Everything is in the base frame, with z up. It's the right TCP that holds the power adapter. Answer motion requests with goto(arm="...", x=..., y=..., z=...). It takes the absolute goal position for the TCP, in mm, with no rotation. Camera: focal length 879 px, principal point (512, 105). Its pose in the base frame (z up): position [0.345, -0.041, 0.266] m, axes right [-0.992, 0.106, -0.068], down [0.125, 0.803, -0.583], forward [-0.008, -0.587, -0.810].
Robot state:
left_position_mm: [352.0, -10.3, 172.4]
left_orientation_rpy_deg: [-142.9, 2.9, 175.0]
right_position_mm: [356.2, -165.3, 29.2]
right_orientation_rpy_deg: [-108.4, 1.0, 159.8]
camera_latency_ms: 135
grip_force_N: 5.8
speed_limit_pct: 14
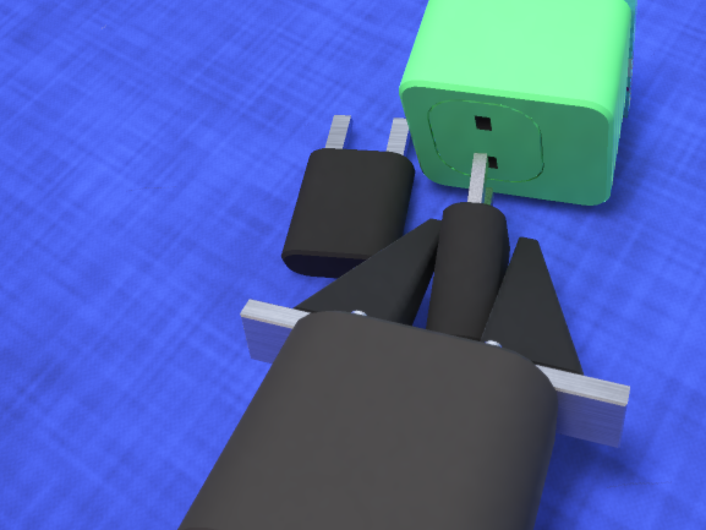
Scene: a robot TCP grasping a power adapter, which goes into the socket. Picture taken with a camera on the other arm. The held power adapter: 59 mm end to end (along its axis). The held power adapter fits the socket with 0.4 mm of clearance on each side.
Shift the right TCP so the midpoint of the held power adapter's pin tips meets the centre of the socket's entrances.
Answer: goto(arm="right", x=354.3, y=-171.8, z=36.8)
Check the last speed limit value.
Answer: 14%
